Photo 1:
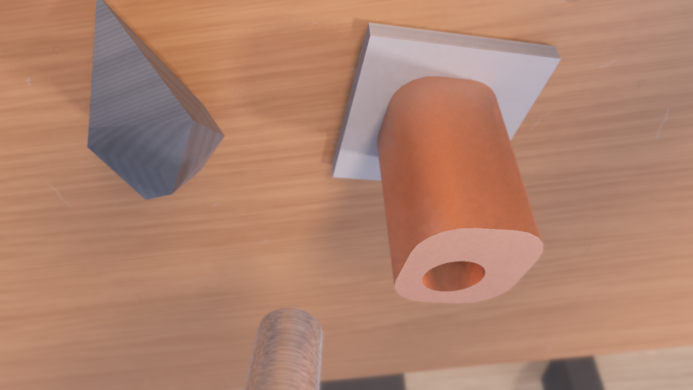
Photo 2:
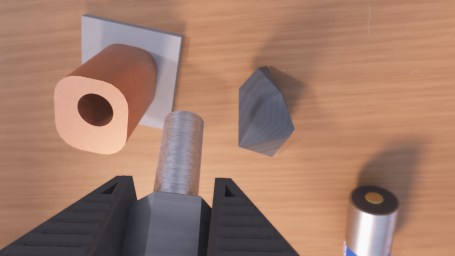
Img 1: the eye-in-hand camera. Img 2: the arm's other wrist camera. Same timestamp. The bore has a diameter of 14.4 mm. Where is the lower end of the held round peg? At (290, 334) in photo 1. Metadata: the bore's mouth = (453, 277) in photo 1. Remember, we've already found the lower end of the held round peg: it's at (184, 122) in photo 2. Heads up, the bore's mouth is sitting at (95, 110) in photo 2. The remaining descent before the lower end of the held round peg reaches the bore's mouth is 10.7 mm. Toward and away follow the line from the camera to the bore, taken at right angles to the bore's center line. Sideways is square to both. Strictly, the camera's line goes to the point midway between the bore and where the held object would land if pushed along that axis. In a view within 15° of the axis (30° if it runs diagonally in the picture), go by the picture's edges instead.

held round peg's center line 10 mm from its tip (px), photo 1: (285, 367)
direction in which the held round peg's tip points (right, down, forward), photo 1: [0.00, -0.44, 0.90]
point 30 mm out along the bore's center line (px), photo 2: (57, 150)
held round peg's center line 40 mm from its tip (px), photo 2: (171, 233)
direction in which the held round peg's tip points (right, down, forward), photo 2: [0.03, -0.83, 0.56]
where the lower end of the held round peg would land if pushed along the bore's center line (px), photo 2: (189, 109)
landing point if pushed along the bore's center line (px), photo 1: (290, 289)

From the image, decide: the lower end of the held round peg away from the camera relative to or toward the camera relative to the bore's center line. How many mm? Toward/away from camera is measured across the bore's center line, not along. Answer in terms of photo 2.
toward, 23.5 mm

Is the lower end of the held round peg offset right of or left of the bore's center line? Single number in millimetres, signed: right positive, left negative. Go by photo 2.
29.3

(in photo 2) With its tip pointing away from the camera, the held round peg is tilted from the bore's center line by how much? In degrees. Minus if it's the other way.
-21

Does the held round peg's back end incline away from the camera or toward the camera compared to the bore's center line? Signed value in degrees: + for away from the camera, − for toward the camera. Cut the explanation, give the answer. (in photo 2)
21

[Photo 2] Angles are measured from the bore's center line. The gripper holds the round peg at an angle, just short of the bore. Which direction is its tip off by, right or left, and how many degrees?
Left, 18 degrees

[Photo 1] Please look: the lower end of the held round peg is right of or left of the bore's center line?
left
